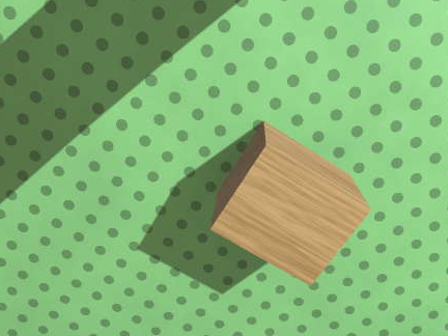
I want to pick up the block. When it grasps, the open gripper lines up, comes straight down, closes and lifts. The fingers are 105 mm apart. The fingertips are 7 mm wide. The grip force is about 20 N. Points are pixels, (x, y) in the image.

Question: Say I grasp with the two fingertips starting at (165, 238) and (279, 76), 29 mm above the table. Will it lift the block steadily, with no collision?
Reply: No
